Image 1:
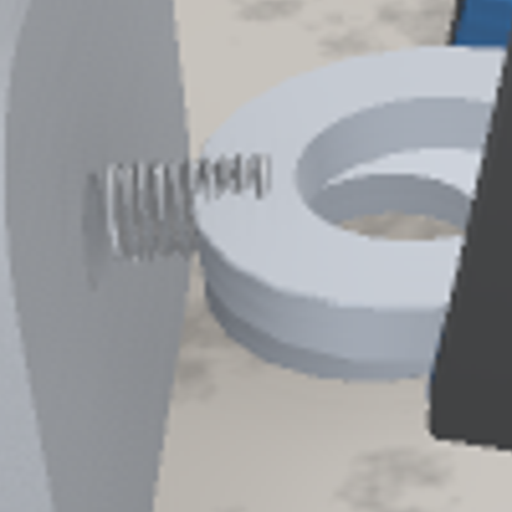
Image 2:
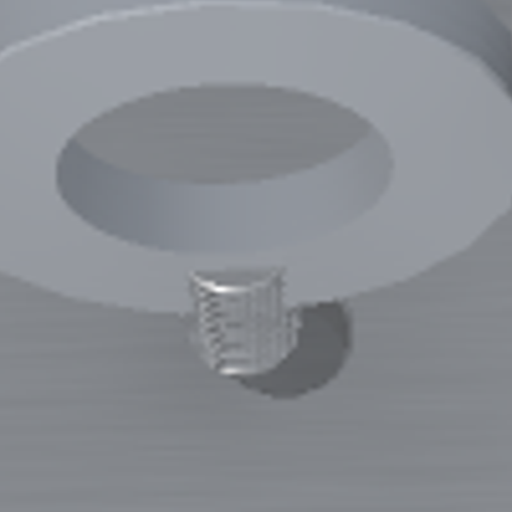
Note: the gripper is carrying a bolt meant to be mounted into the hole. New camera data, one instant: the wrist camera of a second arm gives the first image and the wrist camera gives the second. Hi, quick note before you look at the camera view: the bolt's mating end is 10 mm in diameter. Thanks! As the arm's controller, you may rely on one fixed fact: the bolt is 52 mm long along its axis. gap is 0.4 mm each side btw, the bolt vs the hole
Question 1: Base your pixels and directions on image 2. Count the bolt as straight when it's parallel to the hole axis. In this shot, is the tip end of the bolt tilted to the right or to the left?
It's tilted to the right.

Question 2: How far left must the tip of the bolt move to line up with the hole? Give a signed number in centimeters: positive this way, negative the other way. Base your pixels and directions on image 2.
-0.33
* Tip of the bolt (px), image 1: (114, 213)
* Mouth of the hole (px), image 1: (94, 233)
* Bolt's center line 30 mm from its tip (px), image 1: (429, 192)
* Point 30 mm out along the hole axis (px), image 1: (413, 224)
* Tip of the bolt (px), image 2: (243, 322)
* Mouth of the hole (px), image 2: (283, 329)
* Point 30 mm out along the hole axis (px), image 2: (283, 137)
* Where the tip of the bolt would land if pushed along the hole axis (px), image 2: (243, 330)
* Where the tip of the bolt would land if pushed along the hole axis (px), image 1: (99, 214)
